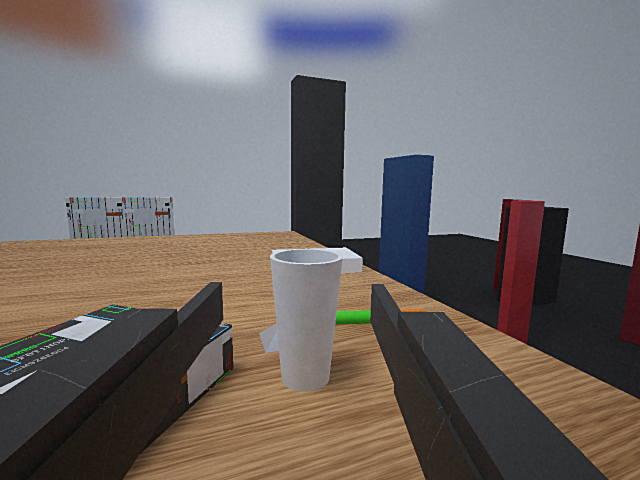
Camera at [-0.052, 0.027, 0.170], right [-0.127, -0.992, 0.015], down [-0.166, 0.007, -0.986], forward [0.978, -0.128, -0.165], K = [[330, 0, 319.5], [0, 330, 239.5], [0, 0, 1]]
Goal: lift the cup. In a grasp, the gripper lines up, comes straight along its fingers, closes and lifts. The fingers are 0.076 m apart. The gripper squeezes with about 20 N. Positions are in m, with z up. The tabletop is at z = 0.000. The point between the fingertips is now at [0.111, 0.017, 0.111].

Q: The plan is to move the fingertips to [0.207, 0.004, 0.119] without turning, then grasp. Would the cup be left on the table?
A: No

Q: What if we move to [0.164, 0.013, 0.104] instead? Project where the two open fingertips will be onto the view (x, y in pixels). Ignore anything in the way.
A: [242, 282] and [354, 284]

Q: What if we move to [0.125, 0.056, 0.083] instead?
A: [156, 341] and [292, 343]

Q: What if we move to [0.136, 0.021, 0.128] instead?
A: [221, 257] and [352, 258]

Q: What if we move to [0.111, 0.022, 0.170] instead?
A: [207, 184] and [364, 186]

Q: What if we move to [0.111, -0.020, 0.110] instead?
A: [294, 299] and [437, 300]

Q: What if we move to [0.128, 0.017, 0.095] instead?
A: [229, 316] and [361, 317]

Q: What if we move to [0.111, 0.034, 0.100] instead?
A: [189, 321] and [336, 323]

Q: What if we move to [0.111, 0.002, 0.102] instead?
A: [252, 315] and [396, 317]
